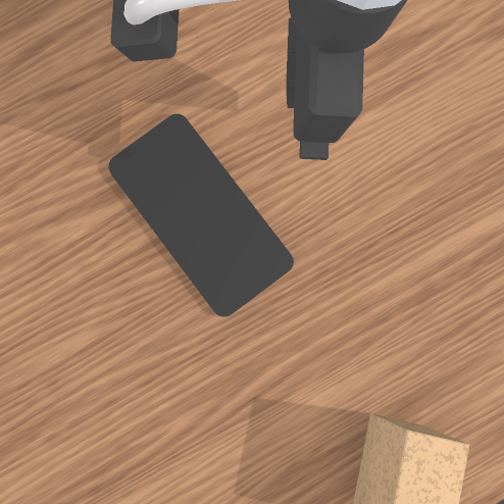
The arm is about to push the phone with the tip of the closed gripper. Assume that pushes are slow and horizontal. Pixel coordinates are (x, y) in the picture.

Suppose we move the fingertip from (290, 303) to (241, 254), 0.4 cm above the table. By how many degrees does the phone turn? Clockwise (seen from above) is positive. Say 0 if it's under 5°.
0
